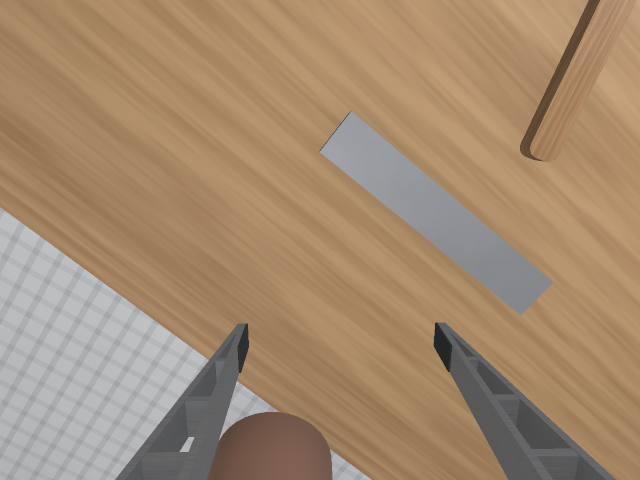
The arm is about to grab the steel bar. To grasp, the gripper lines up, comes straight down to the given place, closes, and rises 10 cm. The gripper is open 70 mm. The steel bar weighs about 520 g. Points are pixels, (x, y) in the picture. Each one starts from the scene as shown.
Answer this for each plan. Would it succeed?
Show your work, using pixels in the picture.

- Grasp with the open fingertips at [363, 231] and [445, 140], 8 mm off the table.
Way in: clear.
The fingers overlap it by 7 mm from their tips.
Width at the pads: 27 mm
Once gripped, the pads press on it head-on.
Weight: about 520 g
Center of mass: [438, 217], 29 mm horizontally from the middle of where it's gripped
The pads can hold that.
Answer: Yes.

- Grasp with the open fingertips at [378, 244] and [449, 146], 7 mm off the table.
Way in: clear.
The fingers overlap it by 8 mm from their tips.
Width at the pads: 28 mm
Once gripped, the pads press on it about 5° from head-on.
Weight: about 520 g
Center of mass: [438, 217], 20 mm horizontally from the middle of where it's gripped
The pads can hold that.
Answer: Yes.

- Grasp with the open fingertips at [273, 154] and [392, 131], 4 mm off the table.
Way in: clear.
The fingers overlap it by 11 mm from their tips.
They meet a corner or a slope.
That's too steep for friction to hold.
Answer: No.

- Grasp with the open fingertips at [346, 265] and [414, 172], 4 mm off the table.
Way in: a finger hits the steel bar at [412, 168].
Answer: No.

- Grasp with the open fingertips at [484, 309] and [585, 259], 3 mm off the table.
Way in: clear.
The fingers overlap it by 12 mm from their tips.
They meet a corner or a slope.
That's too steep for friction to hold.
Answer: No.
